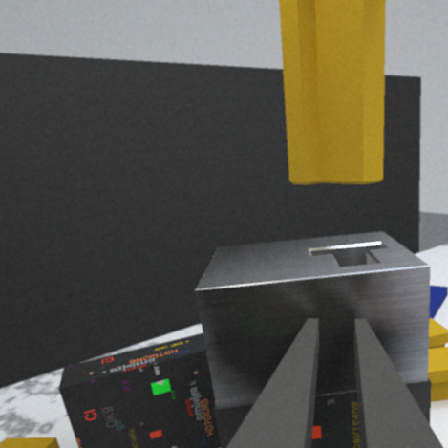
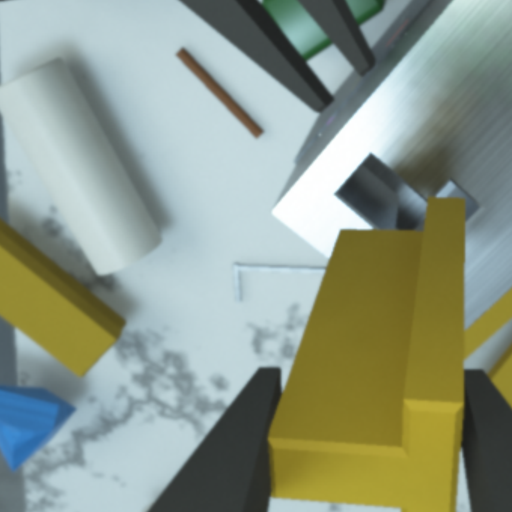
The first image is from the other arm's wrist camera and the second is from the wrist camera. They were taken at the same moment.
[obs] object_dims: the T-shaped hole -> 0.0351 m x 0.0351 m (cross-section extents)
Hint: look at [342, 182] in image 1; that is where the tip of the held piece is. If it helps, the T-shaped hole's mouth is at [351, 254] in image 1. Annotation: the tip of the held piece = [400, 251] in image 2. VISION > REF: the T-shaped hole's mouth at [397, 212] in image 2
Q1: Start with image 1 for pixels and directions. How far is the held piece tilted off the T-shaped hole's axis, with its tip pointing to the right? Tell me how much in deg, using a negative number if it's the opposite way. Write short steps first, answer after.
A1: Tip at [342, 182]
50 mm back along its center line: [340, 50]
If it were straight, that would be at [336, 50]
The difference has a component of 4.5 px to the right
At about 2.56 px/mm, that's 4.5 / 2.56 = 1.8 mm
Its tail end leans asin(1.8 / 50) = 2° that way, so its tip points to the left
=> -2
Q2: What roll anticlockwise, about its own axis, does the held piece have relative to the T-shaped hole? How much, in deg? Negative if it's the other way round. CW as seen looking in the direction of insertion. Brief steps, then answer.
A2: Across its tip, its midline runs from [317, 181] to [371, 183]
Matched to the T-shaped hole, that would run from [337, 179] to [349, 185]
So it's rolled about 40° anticlockwise
=> 40
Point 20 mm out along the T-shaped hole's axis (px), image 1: [349, 210]
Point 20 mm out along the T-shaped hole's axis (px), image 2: [394, 237]
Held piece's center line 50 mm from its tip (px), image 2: [384, 346]
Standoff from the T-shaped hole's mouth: 32.1 mm
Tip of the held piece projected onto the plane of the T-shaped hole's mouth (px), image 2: [405, 210]
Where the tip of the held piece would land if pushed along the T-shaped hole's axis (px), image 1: [346, 254]
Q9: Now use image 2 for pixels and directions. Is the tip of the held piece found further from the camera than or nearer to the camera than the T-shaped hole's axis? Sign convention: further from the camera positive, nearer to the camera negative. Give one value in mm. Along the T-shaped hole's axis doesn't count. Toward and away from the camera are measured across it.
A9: -1.1
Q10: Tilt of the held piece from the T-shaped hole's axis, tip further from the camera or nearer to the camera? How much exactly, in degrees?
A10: Nearer, 2°
